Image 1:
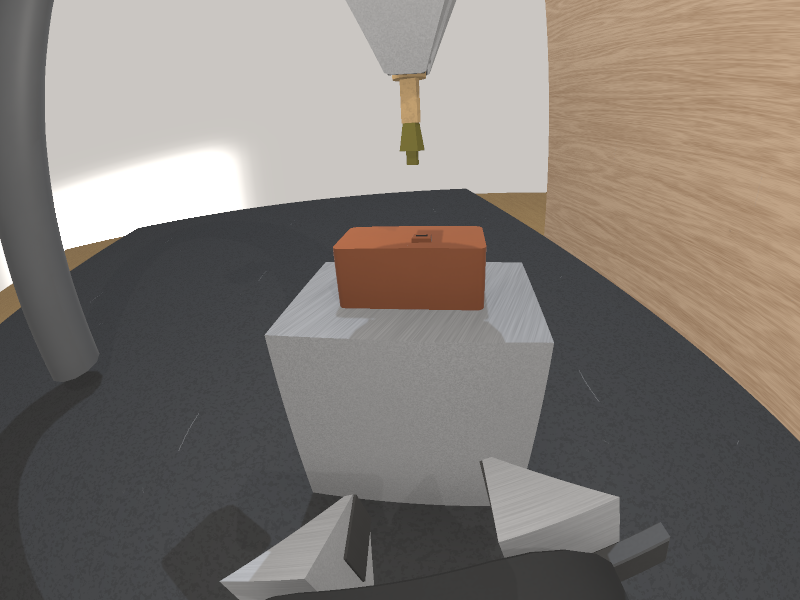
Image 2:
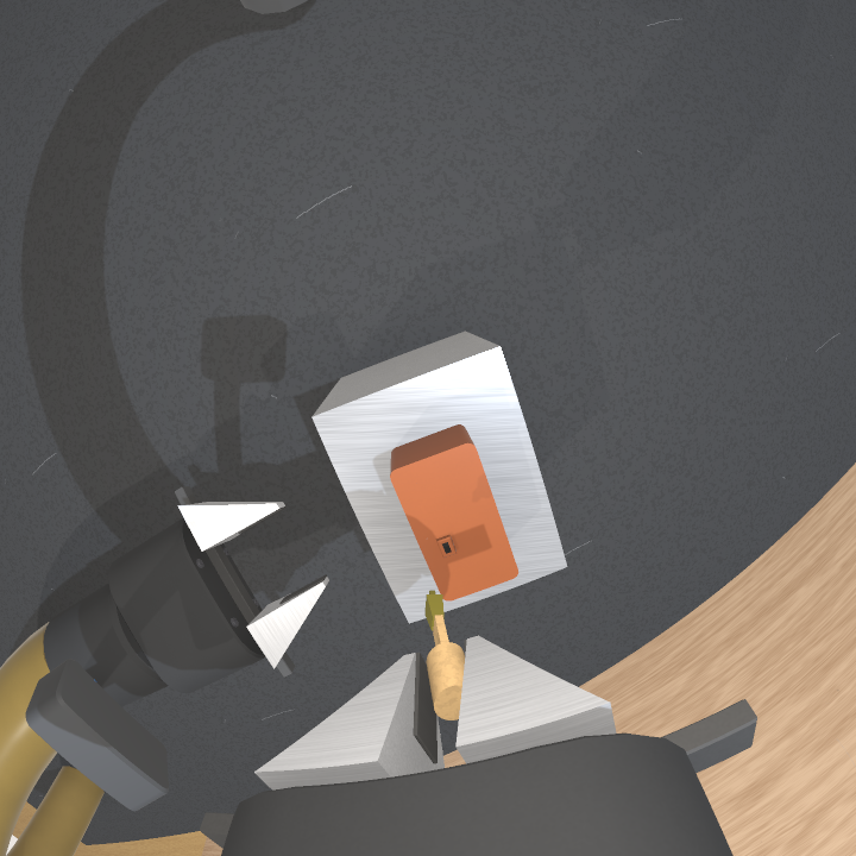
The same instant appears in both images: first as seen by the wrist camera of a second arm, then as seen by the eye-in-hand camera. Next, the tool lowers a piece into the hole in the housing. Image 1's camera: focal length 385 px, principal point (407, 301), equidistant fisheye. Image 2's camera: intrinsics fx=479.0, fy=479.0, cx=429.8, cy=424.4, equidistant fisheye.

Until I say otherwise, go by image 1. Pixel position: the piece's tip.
(412, 164)

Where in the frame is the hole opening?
(421, 235)

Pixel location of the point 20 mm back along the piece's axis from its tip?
(410, 110)

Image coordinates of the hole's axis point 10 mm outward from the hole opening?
(421, 211)

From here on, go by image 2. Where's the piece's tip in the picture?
(431, 595)

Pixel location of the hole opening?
(446, 547)

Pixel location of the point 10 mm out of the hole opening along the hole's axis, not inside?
(449, 561)

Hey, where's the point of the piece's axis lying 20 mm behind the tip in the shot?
(439, 633)

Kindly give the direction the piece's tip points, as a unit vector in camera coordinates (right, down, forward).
[-0.11, -0.23, 0.97]

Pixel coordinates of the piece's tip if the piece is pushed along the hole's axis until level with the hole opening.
(426, 551)

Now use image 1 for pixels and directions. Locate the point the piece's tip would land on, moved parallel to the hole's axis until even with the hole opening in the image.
(415, 241)

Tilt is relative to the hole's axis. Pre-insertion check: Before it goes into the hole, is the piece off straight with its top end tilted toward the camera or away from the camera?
Its top end is tilted 2.9° away from the camera.

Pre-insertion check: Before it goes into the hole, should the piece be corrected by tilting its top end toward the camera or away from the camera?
Its top end should be tilted 2.9° toward the camera.

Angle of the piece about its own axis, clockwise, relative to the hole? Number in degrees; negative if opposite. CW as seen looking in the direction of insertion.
24.5

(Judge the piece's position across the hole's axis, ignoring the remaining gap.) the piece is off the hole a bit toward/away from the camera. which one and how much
toward, 7 mm

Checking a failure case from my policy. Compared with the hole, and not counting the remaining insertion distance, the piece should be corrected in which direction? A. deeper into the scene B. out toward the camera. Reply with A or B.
A

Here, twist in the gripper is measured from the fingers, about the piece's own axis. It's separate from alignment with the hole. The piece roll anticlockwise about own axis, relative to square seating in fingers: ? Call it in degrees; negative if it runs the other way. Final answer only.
-24.5

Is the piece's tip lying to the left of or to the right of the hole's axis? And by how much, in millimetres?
left, 2 mm

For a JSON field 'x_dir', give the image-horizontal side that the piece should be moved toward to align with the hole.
right
